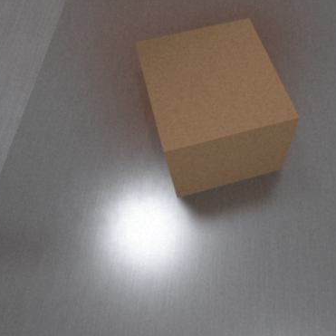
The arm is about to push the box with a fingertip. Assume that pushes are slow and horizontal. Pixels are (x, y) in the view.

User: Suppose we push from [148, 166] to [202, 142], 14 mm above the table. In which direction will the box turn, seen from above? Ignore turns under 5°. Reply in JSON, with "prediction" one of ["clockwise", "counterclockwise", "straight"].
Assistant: {"prediction": "counterclockwise"}
